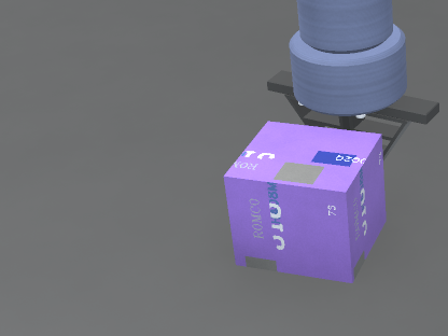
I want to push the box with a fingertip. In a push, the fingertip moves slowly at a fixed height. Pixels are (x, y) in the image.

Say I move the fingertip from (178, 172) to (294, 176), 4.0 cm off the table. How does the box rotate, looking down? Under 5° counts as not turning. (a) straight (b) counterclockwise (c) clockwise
a

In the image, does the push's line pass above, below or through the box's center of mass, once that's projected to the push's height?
Through it

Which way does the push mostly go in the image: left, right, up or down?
right
